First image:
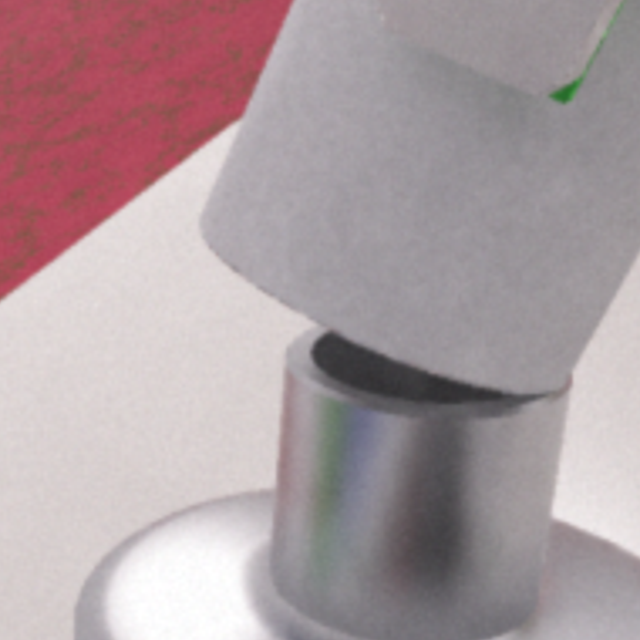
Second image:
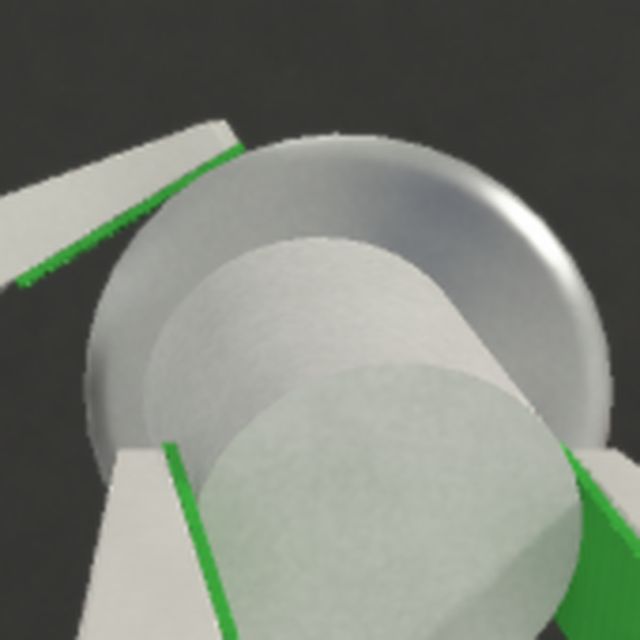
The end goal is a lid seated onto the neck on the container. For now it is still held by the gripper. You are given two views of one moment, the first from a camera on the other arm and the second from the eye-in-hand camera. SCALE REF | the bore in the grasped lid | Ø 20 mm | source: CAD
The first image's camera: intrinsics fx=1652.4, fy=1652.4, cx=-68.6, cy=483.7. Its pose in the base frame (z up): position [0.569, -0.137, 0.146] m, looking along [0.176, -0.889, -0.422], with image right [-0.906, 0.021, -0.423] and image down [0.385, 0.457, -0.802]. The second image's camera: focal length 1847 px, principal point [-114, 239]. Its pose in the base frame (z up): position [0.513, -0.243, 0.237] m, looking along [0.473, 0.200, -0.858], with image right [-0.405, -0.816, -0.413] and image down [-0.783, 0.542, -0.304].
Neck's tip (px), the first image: [426, 358]
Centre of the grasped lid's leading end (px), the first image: [378, 298]
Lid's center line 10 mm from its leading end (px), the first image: [451, 152]
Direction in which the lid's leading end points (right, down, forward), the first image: [-0.33, 0.84, 0.42]
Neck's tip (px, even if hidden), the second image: [349, 418]
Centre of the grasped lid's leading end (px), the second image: [307, 391]
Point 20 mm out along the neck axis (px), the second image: [361, 453]
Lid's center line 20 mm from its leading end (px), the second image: [370, 514]
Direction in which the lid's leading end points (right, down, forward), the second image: [0.01, -0.33, 0.94]
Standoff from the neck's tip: 4.8 mm
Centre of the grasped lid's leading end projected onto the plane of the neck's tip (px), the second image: [306, 384]
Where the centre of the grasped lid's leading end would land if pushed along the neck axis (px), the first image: [371, 368]
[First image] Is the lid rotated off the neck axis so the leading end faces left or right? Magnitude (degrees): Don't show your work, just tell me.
Left, 20°
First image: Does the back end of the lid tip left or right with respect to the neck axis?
Right
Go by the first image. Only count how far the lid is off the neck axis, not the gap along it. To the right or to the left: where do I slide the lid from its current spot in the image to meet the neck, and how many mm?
To the right, 3.4 mm
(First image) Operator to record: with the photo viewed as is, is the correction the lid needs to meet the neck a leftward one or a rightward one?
Rightward
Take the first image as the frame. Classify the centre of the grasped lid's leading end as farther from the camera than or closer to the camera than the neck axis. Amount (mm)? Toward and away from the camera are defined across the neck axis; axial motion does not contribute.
Closer, 2.5 mm
